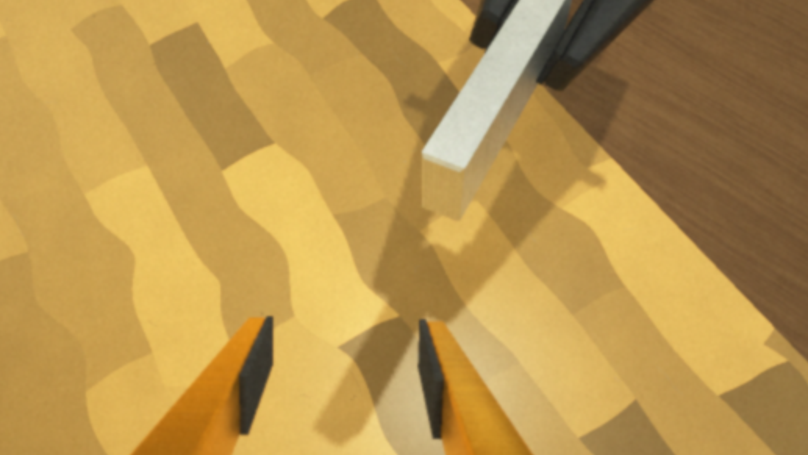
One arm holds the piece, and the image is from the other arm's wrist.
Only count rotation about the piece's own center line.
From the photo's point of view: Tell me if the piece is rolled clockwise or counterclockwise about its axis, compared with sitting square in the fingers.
counterclockwise
